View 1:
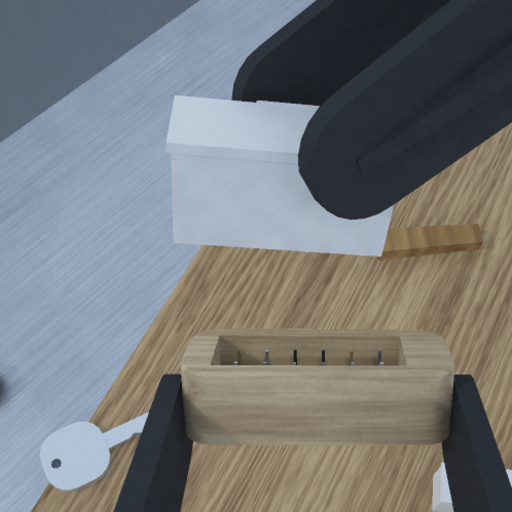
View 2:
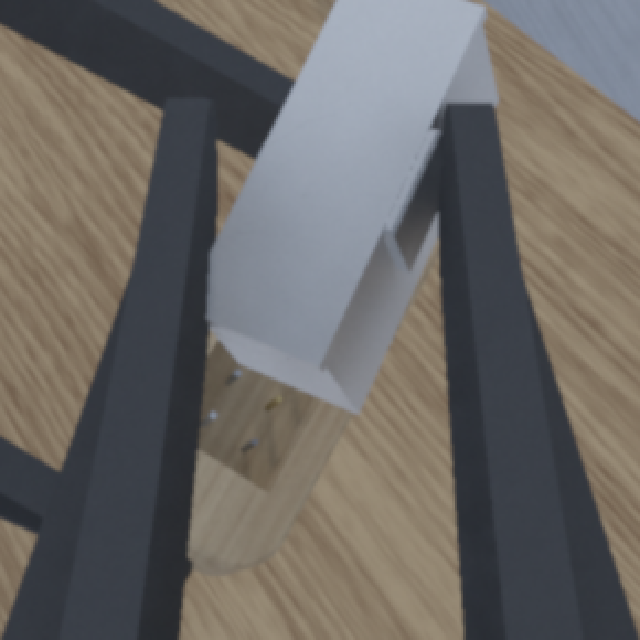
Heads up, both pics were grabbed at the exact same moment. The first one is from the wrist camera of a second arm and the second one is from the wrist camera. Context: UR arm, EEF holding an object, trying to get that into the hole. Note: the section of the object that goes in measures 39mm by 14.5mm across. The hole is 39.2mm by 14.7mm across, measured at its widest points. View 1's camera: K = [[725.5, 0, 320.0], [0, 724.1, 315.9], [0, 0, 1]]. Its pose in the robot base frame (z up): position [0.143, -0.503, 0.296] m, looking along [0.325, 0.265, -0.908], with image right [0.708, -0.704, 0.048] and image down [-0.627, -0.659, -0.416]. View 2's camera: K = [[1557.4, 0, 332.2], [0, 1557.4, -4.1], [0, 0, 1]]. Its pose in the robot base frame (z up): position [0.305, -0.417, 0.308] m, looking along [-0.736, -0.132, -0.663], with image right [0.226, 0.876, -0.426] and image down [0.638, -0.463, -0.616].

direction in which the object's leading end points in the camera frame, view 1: [-0.13, 0.69, 0.71]
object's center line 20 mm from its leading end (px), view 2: (341, 160)
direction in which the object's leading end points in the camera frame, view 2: [0.18, 0.48, 0.86]
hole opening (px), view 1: (309, 350)
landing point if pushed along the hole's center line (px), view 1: (280, 350)
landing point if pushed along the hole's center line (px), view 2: (317, 282)
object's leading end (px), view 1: (278, 226)
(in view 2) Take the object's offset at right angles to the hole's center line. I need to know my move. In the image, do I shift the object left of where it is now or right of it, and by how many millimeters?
Left of it, 2.6 mm
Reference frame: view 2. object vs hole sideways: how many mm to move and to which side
2.6 mm, left
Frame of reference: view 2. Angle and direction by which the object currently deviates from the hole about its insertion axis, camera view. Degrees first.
4° counterclockwise
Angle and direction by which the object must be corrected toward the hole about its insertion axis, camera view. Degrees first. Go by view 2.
4° clockwise
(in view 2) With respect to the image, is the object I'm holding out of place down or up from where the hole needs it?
up
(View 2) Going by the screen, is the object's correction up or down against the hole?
The correction is down on the screen.
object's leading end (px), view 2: (372, 228)
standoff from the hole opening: 2.66 cm
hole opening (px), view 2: (296, 322)
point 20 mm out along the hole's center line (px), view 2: (335, 286)
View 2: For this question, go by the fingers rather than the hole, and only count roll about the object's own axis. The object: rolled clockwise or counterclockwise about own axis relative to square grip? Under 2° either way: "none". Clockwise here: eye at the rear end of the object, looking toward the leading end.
clockwise
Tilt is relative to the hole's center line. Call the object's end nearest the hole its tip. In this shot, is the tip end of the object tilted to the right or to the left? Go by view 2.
It's tilted to the right.
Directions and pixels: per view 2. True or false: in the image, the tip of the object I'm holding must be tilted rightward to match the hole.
False
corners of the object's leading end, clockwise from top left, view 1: (180, 196), (373, 210), (381, 257), (173, 243)
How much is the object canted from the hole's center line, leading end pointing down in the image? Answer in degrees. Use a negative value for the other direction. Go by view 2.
5
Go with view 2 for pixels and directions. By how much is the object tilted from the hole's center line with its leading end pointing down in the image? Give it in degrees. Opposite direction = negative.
5
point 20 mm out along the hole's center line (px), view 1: (308, 258)
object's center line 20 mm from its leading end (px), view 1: (288, 137)
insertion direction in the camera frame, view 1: [0.00, 0.93, 0.37]
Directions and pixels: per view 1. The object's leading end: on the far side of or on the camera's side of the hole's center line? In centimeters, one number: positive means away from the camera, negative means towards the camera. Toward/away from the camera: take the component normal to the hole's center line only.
-0.01
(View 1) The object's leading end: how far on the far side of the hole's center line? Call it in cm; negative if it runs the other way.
-0.01
